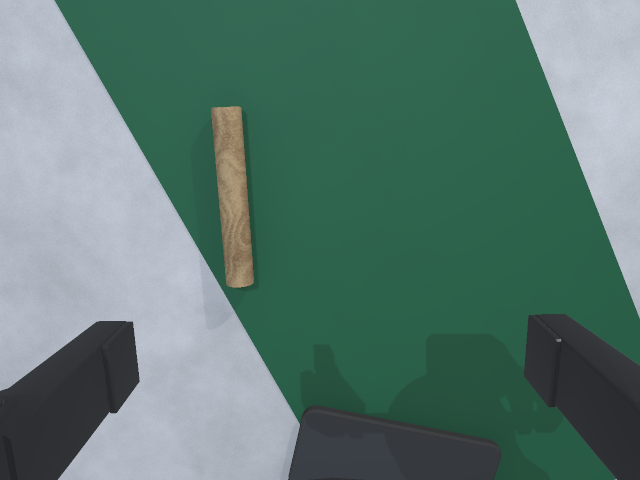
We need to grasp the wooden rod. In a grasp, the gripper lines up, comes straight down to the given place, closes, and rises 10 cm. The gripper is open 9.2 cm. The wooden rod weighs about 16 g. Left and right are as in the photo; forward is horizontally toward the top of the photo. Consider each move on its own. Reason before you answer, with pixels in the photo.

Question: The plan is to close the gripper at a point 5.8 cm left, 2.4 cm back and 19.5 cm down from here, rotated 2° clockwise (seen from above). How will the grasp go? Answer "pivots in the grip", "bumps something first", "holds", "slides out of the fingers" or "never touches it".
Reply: Open fingertips: (163, 247) and (308, 249)
Their height above the table: 0.7 cm
Way in: clear.
The fingers overlap it by 1.0 cm from their tips.
Width at the pads: 1.8 cm
Once gripped, the pads press on it head-on.
Weight: about 16 g
Center of mass: (233, 198), 3.2 cm horizontally from the middle of where it's gripped
The pads can hold that.
Answer: holds

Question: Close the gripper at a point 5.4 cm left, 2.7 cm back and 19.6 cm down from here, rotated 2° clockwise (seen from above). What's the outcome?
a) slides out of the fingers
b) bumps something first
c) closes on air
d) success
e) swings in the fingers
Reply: Open fingertips: (170, 251) and (314, 253)
Their height above the table: 0.7 cm
Way in: clear.
The fingers overlap it by 1.1 cm from their tips.
Width at the pads: 1.8 cm
Once gripped, the pads press on it head-on.
Weight: about 16 g
Center of mass: (233, 198), 3.5 cm horizontally from the middle of where it's gripped
The pads can hold that.
Answer: d

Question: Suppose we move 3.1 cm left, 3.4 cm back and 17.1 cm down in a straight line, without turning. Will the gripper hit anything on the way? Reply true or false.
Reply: Path of the gripper's tip: (330, 348) to (274, 273)
Height above the table: 20.3 cm to 3.2 cm
Nothing is in the way.
Answer: false

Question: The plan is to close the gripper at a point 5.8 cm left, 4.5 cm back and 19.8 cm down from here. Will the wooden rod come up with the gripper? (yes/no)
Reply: Open fingertips: (167, 279) and (308, 276)
Their height above the table: 0.4 cm
Way in: clear.
The fingers overlap it by 1.3 cm from their tips.
Width at the pads: 1.6 cm
Once gripped, the pads press on it head-on.
Weight: about 16 g
Center of mass: (233, 198), 5.1 cm horizontally from the middle of where it's gripped
The pads can hold that.
Answer: yes

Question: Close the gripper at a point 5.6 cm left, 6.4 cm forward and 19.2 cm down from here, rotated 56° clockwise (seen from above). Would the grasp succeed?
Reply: Open fingertips: (184, 34) and (279, 167)
Their height above the table: 1.0 cm
Way in: clear.
The fingers overlap it by 0.7 cm from their tips.
They meet a corner or a slope.
That's too steep for friction to hold.
Answer: No
